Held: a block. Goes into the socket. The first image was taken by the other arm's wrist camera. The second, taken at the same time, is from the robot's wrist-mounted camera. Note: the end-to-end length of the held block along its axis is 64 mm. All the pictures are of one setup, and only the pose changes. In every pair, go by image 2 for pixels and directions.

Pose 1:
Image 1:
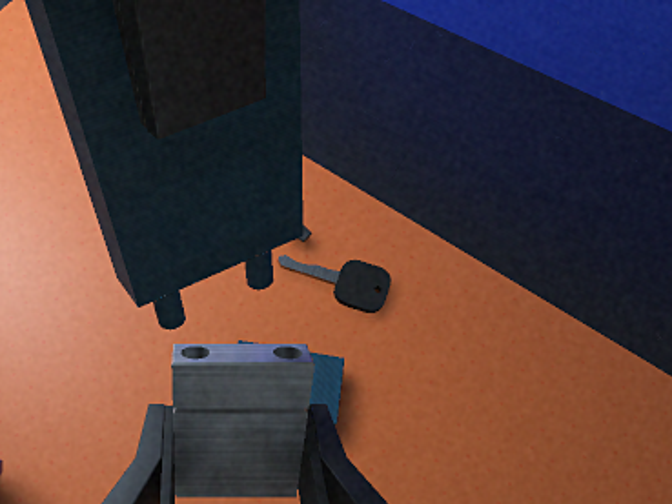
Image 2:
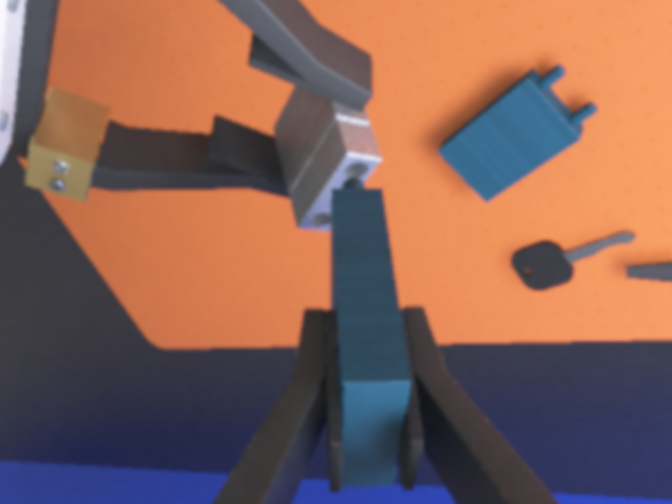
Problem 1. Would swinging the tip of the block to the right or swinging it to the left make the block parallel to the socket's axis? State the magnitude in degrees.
7° left
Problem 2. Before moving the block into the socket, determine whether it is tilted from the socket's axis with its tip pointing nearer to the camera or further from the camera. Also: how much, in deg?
18° further
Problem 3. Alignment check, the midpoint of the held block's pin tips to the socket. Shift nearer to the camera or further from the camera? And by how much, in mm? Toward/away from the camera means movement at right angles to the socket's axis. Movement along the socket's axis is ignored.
5.8 mm further
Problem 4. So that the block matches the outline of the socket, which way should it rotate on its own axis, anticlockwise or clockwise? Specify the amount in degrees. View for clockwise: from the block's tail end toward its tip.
24° clockwise
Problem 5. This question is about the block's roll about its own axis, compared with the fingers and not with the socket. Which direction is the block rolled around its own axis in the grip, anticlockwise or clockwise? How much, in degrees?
0°
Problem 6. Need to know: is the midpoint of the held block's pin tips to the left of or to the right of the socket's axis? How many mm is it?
1.8 mm right
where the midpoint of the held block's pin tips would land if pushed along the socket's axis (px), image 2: (340, 181)
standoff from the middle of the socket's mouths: 12.2 mm

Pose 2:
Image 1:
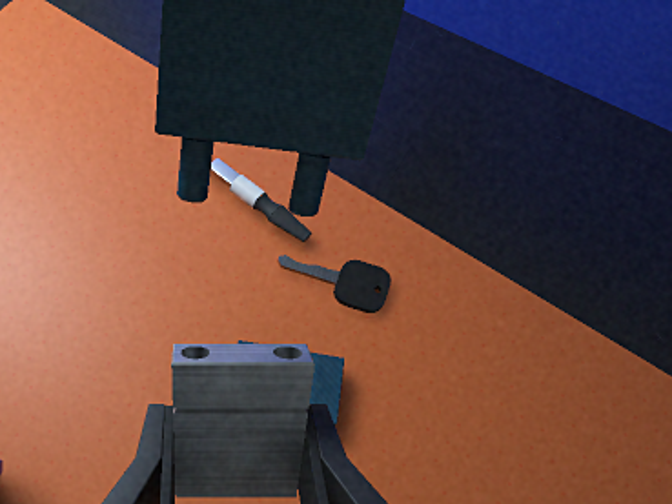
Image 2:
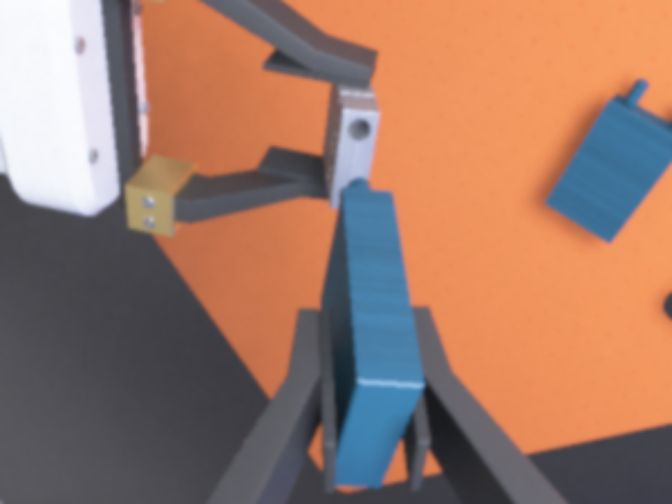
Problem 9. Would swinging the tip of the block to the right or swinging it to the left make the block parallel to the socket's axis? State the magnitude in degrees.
3° left
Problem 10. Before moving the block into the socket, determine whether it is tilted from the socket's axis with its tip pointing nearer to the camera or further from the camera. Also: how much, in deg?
6° nearer
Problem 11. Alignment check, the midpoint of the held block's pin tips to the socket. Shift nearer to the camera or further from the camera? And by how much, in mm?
1.7 mm further
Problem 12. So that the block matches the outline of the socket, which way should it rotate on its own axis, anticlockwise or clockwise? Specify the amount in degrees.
1° anticlockwise
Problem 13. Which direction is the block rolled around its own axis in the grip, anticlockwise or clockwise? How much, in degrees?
8° clockwise
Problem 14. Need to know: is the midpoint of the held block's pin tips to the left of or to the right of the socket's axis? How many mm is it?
3.3 mm left
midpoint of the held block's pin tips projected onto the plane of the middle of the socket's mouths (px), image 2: (341, 160)
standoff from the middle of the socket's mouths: 31.1 mm
